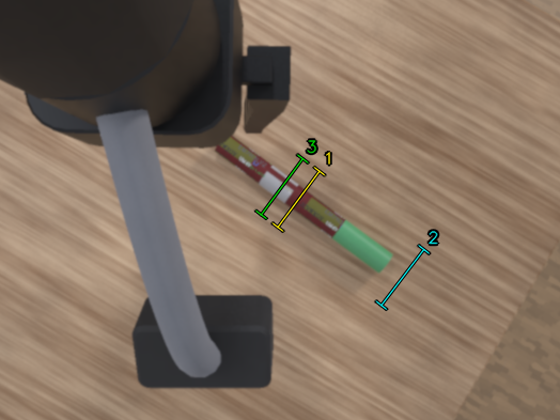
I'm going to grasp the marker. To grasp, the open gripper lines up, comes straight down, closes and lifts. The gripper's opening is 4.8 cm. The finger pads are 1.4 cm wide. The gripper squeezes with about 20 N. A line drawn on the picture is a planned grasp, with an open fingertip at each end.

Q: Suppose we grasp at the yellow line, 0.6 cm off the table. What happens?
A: It's held firmly, and lifts cleanly.
